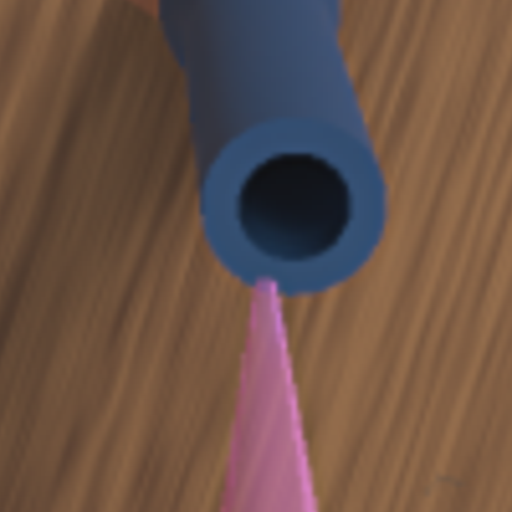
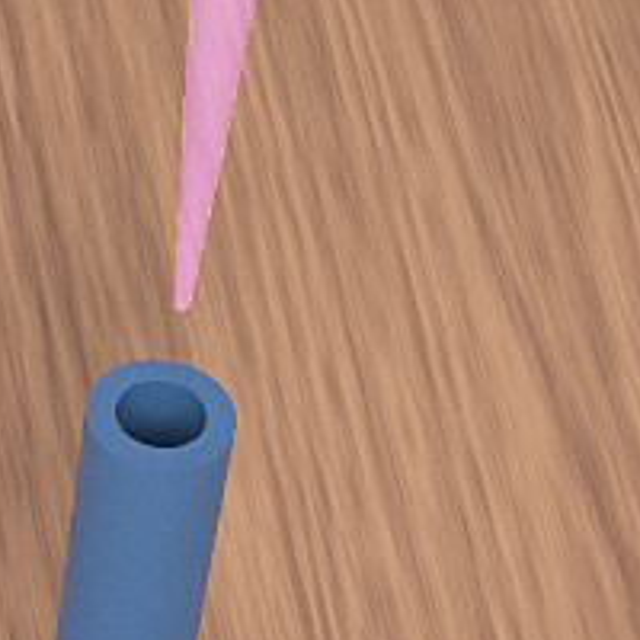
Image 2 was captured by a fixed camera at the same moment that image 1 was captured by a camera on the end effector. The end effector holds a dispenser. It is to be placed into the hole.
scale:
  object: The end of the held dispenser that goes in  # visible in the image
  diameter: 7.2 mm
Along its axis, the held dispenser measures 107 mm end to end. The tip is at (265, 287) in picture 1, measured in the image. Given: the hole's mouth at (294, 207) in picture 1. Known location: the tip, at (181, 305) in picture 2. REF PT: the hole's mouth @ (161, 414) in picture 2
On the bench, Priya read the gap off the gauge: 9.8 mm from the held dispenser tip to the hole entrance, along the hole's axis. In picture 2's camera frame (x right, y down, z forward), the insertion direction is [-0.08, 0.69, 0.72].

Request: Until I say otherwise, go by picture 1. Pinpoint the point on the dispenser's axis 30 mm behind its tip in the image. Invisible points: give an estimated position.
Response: (267, 484)

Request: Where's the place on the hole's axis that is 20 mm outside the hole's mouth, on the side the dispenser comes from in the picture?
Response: (313, 293)

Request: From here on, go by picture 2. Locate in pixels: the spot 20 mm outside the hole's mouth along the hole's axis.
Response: (186, 250)

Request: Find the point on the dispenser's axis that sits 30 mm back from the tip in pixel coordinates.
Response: (220, 16)

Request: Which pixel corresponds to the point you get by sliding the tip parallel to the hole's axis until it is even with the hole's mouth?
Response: (169, 383)

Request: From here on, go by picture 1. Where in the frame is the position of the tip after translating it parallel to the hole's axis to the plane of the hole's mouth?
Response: (257, 245)

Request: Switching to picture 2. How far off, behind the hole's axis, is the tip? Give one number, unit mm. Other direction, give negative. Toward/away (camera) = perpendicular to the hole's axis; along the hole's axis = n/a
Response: 3.8

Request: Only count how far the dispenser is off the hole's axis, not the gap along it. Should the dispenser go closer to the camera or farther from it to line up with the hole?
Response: Closer

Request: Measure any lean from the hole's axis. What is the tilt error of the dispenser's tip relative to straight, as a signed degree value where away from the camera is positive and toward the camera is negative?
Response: -5°

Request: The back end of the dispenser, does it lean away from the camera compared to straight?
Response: Yes

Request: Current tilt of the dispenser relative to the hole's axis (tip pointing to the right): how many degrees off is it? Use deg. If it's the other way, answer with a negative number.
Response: 1

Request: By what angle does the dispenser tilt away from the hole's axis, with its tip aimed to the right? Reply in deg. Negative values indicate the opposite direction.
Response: 1

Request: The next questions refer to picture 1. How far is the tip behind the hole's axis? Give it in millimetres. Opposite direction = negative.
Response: 2.2

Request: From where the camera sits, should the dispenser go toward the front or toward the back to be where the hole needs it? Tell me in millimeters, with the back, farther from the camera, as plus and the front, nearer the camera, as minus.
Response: -2.2 mm
